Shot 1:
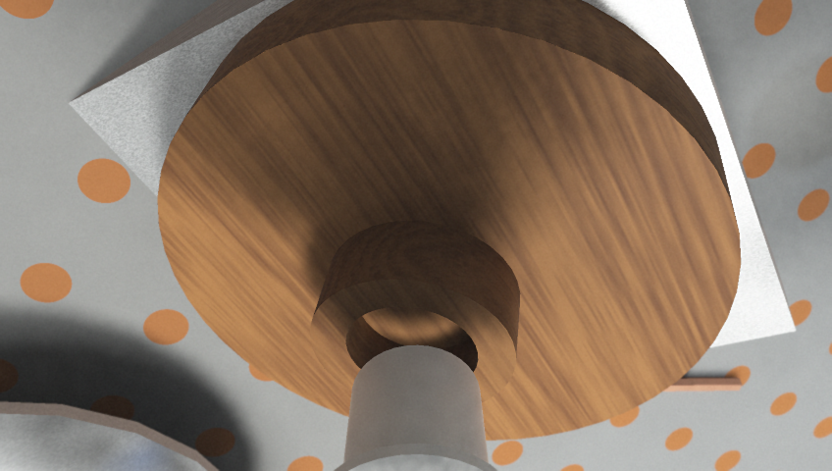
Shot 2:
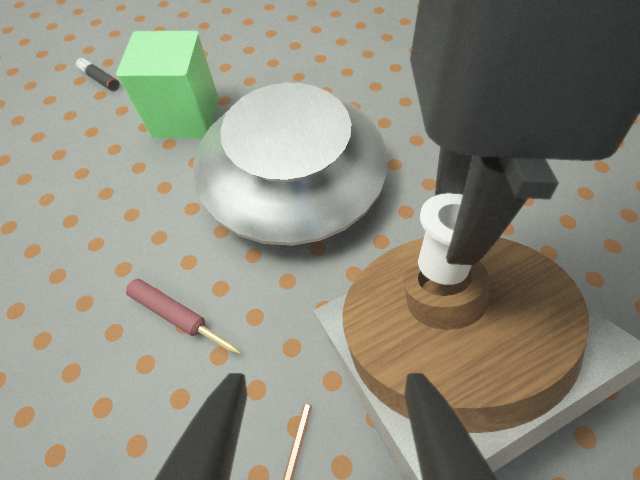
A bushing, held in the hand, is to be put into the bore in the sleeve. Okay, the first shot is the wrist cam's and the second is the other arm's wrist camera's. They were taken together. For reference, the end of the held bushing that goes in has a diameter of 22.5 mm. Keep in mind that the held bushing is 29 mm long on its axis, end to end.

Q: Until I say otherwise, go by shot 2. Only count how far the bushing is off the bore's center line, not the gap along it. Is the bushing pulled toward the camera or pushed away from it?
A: pulled

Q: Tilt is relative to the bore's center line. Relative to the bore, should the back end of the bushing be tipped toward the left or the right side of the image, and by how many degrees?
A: Toward the left side, 16 degrees

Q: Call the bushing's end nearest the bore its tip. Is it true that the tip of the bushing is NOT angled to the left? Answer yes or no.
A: no

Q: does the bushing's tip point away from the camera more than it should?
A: yes
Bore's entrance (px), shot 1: (411, 351)
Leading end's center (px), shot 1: (415, 397)
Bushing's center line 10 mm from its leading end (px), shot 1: (415, 438)
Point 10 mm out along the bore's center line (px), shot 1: (402, 397)
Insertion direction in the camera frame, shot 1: [0.15, -0.68, 0.72]
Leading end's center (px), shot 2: (443, 265)
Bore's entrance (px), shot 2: (444, 277)
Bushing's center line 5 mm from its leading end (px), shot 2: (445, 257)
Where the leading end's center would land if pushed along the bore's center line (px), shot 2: (444, 280)
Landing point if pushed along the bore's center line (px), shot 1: (423, 354)
